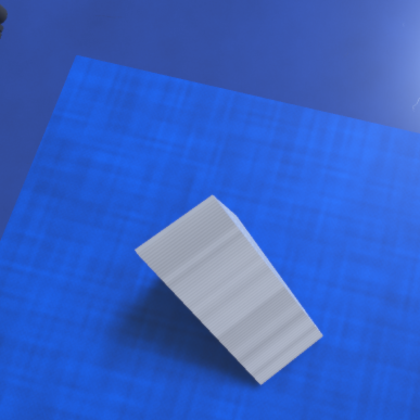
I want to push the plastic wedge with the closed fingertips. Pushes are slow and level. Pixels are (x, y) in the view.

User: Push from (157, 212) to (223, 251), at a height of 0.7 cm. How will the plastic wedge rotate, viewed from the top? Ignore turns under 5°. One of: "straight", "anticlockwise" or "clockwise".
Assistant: clockwise
